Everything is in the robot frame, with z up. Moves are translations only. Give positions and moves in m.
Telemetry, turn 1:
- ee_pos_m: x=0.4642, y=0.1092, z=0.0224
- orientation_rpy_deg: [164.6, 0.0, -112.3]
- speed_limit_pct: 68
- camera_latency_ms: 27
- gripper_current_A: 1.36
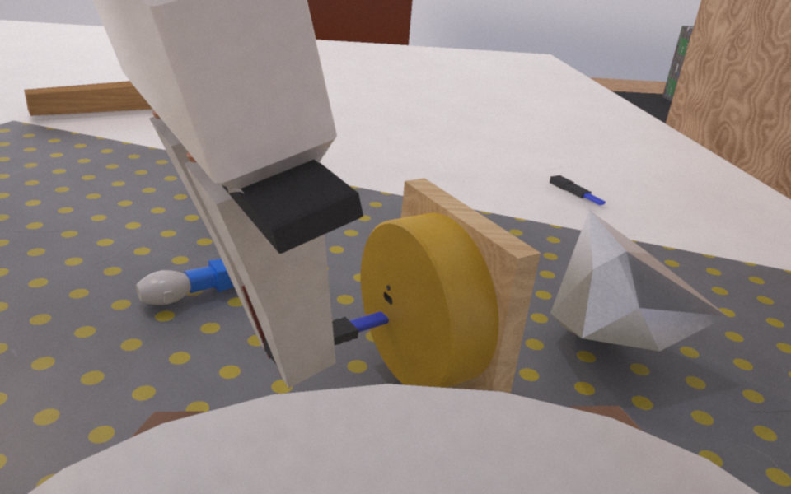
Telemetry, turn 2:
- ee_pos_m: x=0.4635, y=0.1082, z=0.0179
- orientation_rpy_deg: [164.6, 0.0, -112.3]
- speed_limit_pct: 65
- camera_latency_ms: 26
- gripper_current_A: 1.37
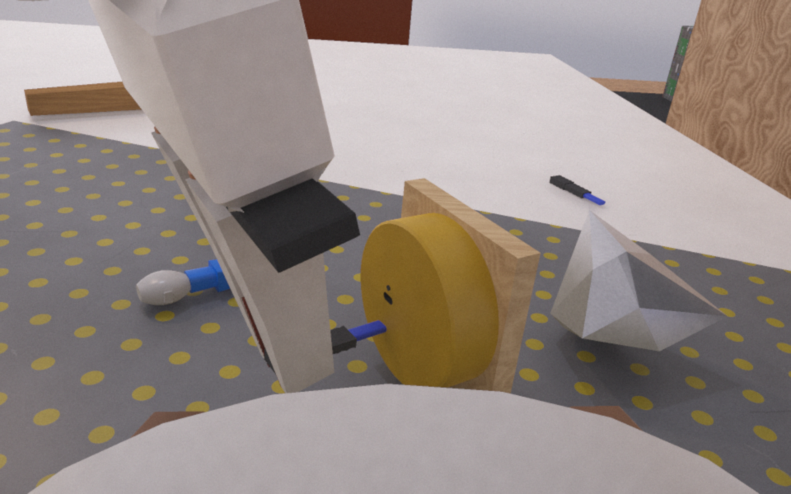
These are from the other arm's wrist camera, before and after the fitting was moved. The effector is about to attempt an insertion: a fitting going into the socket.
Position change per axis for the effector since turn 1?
x=-0.0007, y=-0.0010, z=-0.0045
